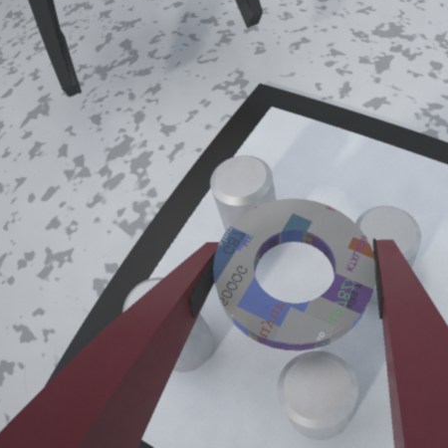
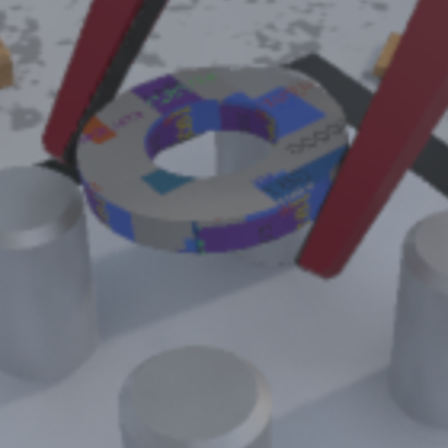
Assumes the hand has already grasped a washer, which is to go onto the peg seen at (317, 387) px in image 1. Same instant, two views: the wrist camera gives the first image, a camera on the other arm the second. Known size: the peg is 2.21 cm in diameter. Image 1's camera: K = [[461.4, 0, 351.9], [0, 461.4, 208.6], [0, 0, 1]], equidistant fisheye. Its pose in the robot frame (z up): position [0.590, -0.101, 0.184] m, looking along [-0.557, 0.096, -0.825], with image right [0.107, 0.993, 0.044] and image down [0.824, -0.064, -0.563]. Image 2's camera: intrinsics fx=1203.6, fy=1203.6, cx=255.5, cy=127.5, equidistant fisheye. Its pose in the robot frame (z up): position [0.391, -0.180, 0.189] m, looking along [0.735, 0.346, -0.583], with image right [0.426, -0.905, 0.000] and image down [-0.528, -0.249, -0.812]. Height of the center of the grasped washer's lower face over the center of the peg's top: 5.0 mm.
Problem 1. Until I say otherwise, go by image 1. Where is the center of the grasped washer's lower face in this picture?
(294, 276)
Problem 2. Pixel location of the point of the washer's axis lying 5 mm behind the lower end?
(294, 267)
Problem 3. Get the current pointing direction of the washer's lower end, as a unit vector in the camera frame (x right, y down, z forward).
[-0.13, 0.57, 0.81]
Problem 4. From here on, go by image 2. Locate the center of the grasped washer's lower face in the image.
(215, 168)
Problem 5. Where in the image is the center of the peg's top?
(272, 93)
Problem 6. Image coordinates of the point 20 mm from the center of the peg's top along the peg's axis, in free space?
(272, 1)
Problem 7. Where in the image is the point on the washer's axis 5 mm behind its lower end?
(212, 144)
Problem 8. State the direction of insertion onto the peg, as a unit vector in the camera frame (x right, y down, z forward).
[0.00, 0.81, 0.58]
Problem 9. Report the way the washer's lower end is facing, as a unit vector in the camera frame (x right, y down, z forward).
[0.08, 0.83, 0.56]
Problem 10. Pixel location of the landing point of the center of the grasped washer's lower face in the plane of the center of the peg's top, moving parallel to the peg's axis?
(216, 192)
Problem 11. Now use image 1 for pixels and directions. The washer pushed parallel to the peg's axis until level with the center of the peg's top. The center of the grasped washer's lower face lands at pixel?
(295, 283)
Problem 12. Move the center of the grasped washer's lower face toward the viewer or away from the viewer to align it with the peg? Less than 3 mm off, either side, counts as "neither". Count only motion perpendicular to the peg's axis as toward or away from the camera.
Toward
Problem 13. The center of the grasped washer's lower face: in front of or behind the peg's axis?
Behind
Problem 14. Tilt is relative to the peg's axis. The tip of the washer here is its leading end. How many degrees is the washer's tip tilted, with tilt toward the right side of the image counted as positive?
-5°
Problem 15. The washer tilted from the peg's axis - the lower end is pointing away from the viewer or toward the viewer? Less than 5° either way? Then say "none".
none
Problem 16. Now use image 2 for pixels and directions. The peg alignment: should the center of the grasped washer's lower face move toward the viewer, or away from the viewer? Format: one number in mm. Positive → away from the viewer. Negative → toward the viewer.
30.0
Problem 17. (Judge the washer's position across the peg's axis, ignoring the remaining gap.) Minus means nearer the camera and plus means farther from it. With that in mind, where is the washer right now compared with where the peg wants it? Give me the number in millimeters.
-30.0 mm
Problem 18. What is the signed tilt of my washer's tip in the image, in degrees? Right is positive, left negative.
4°
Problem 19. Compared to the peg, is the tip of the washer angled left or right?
Right.
